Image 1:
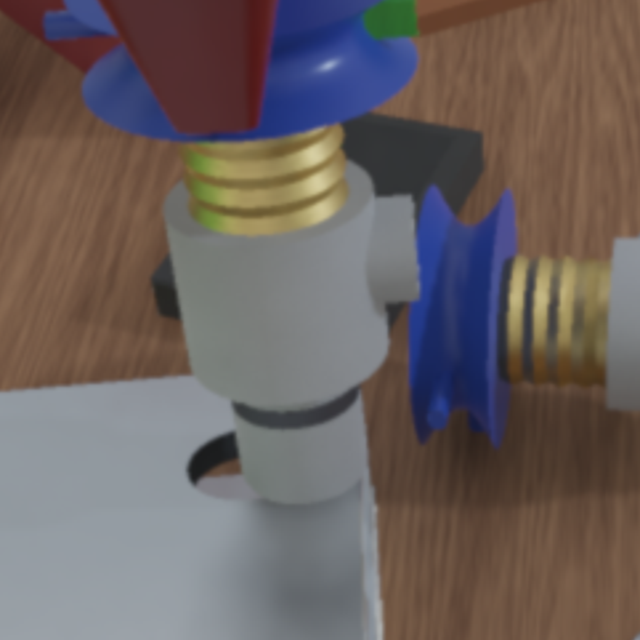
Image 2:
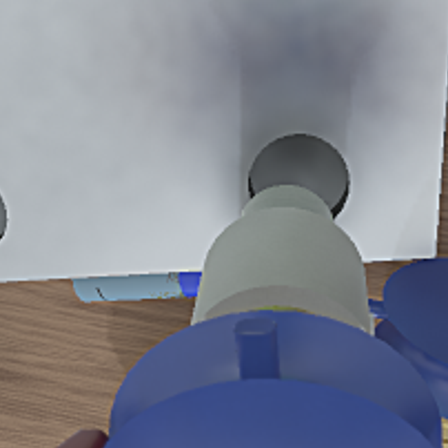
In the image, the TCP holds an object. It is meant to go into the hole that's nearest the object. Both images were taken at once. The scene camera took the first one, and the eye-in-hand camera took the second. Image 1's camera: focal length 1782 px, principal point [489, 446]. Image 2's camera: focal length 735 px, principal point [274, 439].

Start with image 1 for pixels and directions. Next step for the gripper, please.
Move the object 10.6 mm left and 4.9 mm away from the camera. Then guide it straight in.
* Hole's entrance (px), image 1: [249, 462]
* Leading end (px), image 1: [306, 468]
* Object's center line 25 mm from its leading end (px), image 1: [290, 357]
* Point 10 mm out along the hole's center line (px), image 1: [242, 419]
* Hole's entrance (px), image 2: [298, 185]
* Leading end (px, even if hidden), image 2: [286, 230]
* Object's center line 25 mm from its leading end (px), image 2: [283, 281]
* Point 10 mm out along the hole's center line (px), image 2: [298, 204]
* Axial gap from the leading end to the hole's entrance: 0.1 mm
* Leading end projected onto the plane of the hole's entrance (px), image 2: [286, 229]
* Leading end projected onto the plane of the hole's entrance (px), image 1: [306, 468]
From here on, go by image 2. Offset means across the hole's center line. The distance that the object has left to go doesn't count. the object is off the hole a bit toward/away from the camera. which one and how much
away, 11.3 mm
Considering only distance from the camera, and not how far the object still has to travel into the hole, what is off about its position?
It is too far from the camera
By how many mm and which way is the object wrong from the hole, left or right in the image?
2.6 mm left
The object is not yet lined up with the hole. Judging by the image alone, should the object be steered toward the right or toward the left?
Toward the right
